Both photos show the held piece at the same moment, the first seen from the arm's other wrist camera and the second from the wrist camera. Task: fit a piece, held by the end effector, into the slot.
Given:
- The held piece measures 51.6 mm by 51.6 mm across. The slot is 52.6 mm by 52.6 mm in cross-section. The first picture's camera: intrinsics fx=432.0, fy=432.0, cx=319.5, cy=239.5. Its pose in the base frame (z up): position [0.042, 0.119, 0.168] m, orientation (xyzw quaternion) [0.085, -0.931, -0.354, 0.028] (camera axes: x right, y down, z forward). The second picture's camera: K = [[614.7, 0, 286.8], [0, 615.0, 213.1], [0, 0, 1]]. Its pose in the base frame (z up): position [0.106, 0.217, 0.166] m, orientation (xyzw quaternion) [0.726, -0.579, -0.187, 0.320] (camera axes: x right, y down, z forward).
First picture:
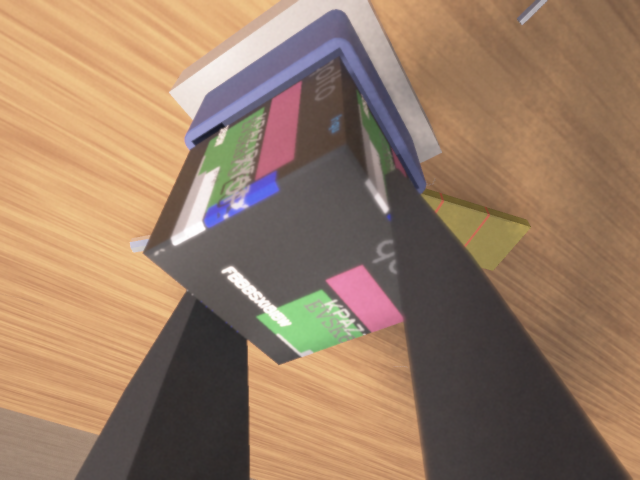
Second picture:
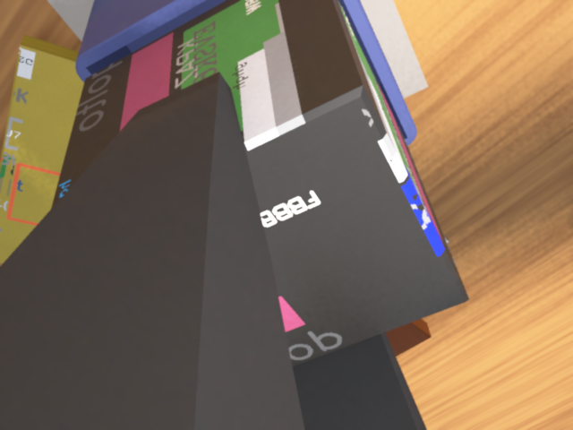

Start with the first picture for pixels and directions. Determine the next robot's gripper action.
It's lined up and straight, so guide it straight in.
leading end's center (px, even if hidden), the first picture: (309, 171)
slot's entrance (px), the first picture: (309, 165)
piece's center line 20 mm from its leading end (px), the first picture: (307, 210)
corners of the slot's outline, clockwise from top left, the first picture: (191, 141), (339, 46), (419, 188), (288, 249)
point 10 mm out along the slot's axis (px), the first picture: (308, 183)
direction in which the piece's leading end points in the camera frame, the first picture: [0.01, -0.66, 0.75]
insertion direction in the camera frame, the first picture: [0.01, -0.66, 0.75]
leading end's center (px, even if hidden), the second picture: (258, 113)
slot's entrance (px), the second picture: (258, 105)
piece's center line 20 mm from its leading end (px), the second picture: (265, 171)
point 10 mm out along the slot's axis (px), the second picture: (262, 131)
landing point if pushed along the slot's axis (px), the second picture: (258, 105)
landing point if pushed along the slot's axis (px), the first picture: (309, 166)
